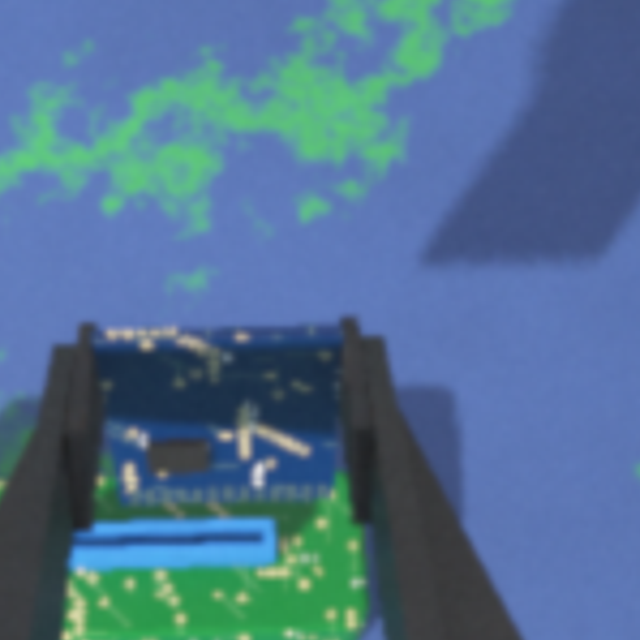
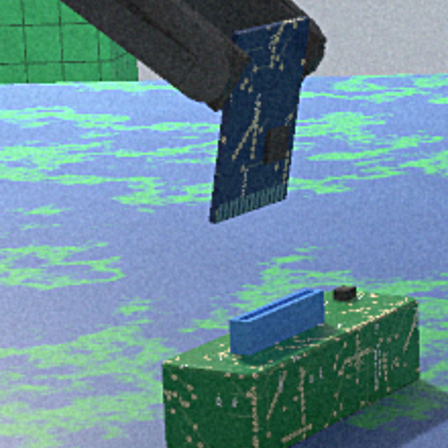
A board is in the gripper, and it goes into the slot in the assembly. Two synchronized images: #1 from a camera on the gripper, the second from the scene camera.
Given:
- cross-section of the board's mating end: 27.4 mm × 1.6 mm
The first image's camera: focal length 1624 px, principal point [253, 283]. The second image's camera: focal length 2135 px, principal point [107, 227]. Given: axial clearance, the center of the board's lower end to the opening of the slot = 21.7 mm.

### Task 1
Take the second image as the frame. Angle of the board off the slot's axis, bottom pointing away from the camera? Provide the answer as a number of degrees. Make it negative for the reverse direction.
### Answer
6

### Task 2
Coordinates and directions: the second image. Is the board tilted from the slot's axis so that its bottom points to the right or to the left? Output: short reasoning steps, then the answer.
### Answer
Bottom at [248, 210]
30 mm back along its center line: [266, 68]
If it were straight, that would be at [241, 65]
The difference has a component of 24.7 px to the right
At about 4.98 px/mm, that's 24.7 / 4.98 = 5.0 mm
Its rear end leans asin(5.0 / 30) = 10° that way, so its bottom points to the left
=> Left

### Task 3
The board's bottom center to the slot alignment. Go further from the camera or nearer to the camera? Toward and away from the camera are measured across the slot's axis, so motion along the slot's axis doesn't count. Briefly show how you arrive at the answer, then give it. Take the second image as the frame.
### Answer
The second image: bottom at [248, 210], slot at [277, 304]
The first image: bottom at [226, 496], slot at [166, 538]
Let g be the gap along the axis, d the offset away from the second image's camera, and s the offset to the right in the second image
s ≈ -5.2 mm
In the second image it looks 19.4 mm out along the axis: 0.97 g + 0.23 d = 19.4
In the first image it looks 8.8 mm across the axis (right is positive): -0.94 d - 0.35 s = 8.8
Solving: g = 21.8 mm, d = -7.4 mm
=> Further
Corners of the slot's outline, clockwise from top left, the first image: [67, 533], [264, 528], [264, 542], [67, 548]
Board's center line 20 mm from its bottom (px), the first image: [222, 419]
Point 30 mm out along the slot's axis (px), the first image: [152, 476]
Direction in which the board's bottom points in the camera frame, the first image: [0.01, 0.57, 0.82]
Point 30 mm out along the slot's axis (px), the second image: [271, 163]
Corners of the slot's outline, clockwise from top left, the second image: [237, 319], [306, 290], [315, 290], [246, 320]
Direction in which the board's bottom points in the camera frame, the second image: [-0.10, 0.95, 0.30]
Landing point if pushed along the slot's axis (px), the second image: [252, 314]
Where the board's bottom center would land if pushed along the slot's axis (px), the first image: [230, 539]
